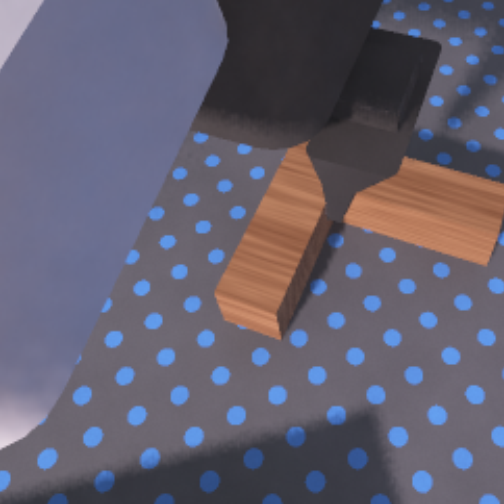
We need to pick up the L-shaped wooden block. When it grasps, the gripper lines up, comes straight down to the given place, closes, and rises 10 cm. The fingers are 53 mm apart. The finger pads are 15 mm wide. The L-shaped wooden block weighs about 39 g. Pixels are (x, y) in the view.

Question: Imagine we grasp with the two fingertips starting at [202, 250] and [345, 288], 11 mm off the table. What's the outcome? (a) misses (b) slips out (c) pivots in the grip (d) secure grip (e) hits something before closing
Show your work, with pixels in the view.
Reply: Way in: clear.
The fingers overlap it by 11 mm from their tips.
Width at the pads: 22 mm
Once gripped, the pads press on it head-on.
Weight: about 39 g
Center of mass: [348, 216], 35 mm horizontally from the middle of where it's gripped
The pads can hold that.
Answer: d
